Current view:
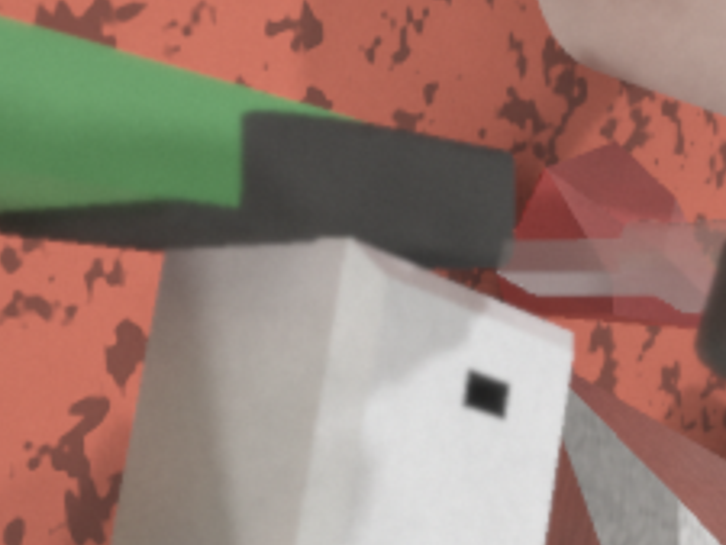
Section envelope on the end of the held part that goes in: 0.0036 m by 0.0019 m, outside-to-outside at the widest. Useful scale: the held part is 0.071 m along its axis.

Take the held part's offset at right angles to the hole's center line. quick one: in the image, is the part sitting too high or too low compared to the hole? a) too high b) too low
a
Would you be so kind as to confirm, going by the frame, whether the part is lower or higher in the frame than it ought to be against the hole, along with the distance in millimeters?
Higher, 7.2 mm
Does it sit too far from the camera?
Yes.
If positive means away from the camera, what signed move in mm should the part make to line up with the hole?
-1.8 mm
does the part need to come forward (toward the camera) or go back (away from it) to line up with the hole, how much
forward, 1.8 mm
